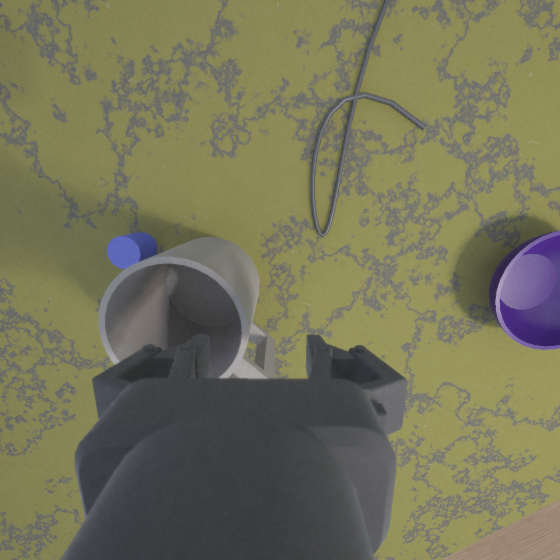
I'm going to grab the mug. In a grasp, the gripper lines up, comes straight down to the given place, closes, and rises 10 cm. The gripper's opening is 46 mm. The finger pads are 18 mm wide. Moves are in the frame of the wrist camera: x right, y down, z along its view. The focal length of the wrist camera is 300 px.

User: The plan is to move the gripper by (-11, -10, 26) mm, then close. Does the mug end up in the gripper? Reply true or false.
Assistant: true
